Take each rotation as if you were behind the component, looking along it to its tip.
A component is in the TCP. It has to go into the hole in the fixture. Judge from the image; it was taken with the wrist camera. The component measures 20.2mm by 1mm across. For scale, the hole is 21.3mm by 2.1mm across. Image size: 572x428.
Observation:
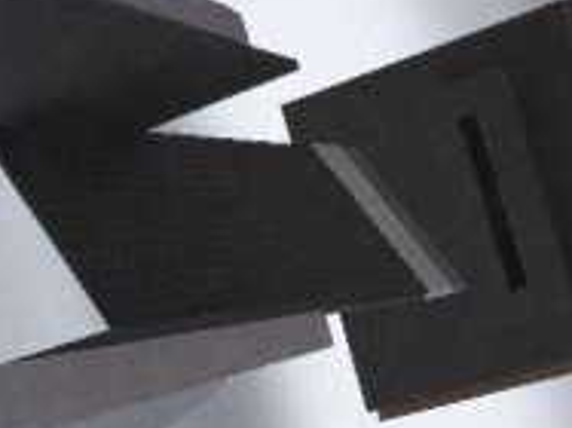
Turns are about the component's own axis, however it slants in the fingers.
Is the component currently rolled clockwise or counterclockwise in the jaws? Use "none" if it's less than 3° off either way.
Counterclockwise

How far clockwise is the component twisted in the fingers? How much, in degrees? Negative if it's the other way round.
-24
